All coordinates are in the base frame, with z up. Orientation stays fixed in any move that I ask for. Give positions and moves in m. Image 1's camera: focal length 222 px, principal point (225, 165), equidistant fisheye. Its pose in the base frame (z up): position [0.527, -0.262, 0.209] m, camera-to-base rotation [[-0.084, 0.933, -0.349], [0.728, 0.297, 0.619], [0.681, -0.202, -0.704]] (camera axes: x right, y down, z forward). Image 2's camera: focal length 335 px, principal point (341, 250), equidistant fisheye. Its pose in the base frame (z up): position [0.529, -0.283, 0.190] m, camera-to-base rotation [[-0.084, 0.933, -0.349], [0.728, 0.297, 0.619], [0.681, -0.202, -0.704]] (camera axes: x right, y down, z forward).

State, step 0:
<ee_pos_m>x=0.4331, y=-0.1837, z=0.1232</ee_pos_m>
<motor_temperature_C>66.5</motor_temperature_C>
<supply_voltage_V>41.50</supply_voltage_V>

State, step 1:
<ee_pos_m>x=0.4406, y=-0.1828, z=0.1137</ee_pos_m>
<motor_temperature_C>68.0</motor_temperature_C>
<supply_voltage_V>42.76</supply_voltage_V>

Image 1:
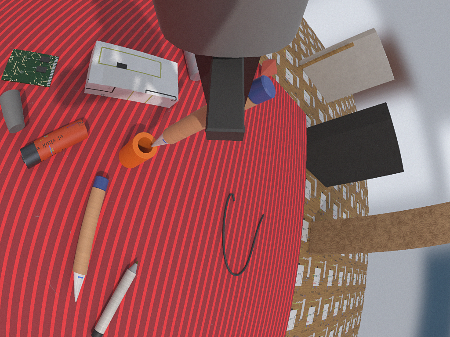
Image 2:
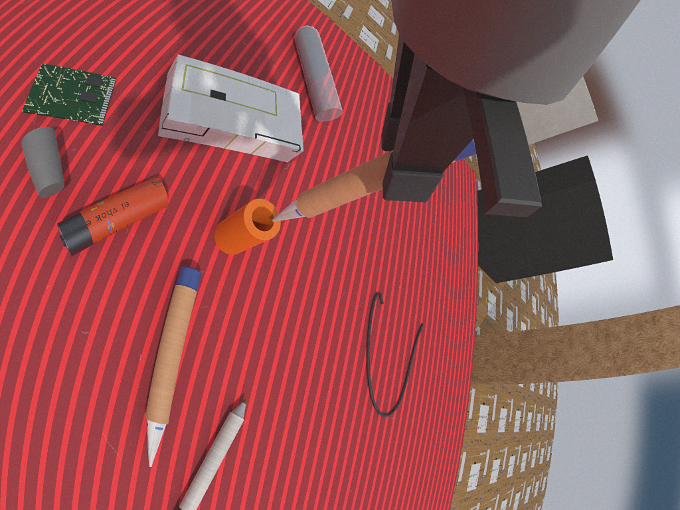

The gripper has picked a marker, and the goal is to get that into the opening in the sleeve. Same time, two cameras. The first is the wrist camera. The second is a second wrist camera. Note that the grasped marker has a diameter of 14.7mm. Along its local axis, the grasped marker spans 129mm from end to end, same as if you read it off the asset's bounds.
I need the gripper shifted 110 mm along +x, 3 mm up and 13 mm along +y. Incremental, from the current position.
x=0.1100, y=0.0130, z=0.0030
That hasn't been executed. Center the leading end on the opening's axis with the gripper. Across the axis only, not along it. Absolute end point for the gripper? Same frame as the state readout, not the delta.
x=0.4412, y=-0.1889, z=0.1137
